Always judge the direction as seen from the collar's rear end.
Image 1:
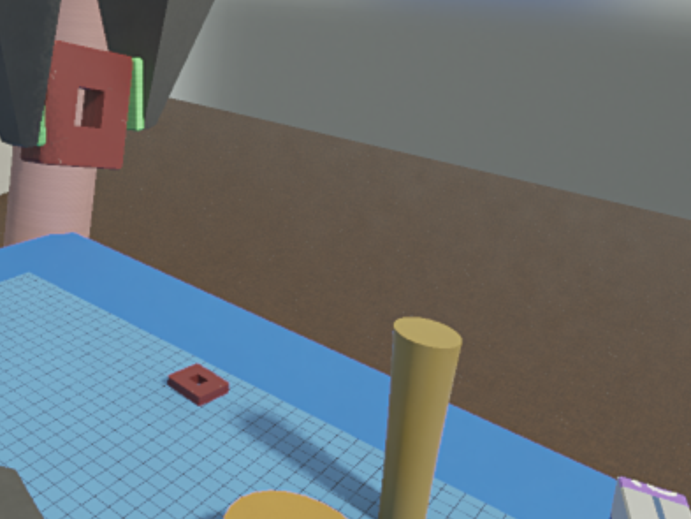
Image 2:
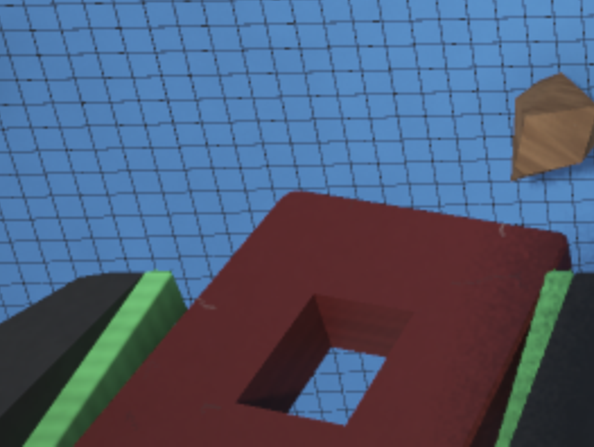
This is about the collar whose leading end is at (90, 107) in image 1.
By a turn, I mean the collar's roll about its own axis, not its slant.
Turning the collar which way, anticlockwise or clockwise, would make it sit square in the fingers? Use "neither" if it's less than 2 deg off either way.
Clockwise
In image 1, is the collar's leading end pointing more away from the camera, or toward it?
Toward
